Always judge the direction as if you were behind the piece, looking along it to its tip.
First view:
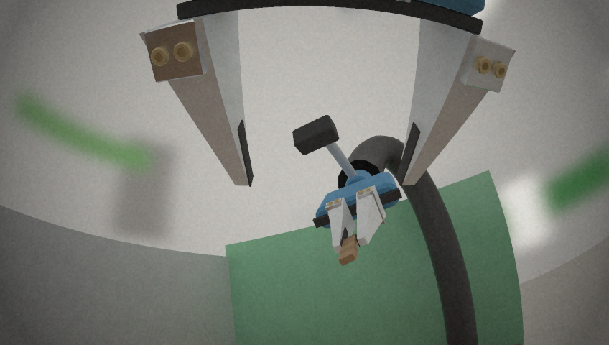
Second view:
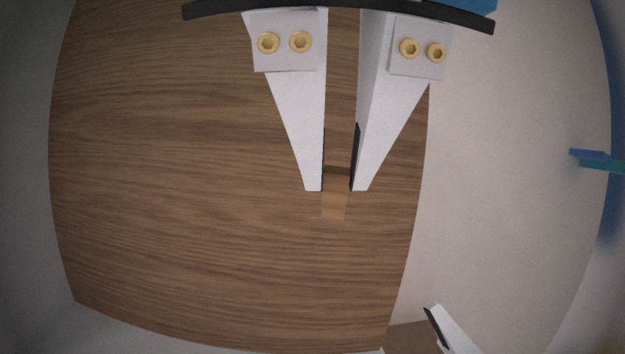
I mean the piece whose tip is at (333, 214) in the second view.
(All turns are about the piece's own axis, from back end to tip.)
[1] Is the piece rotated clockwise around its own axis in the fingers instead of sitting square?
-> Yes
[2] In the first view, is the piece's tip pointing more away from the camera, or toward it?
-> Toward
